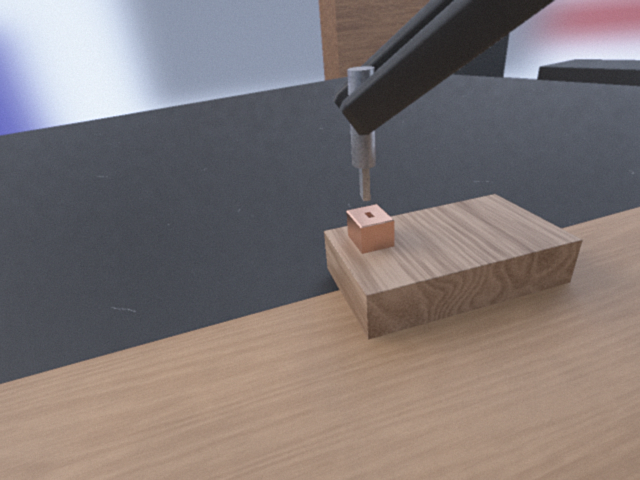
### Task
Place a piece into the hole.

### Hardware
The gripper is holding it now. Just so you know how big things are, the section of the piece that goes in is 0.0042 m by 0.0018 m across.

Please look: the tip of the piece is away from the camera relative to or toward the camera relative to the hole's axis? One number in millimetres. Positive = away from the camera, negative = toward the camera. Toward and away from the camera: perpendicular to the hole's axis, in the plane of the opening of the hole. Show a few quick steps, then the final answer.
Leading end at [365, 197], hole at [369, 214]
Gap along the axis ≈ 17.3 mm
Pushed straight in, it lands at [367, 254]
Its miss has a component of 38.9 px toward the camera
Scale that way ≈ 1.54 px/mm
Offset = 38.9 / 1.54 = 25.3 mm
Answer: -25.3

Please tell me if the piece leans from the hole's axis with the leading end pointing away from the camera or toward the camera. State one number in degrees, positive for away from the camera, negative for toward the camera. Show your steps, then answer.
If it were straight, the piece would be seen about 66° from end-on
It's seen about 66° from end-on
Its tail end leans 66 - 66 = 0°
Answer: 0
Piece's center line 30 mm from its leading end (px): [360, 73]
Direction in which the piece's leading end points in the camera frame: [0.09, 0.87, 0.49]
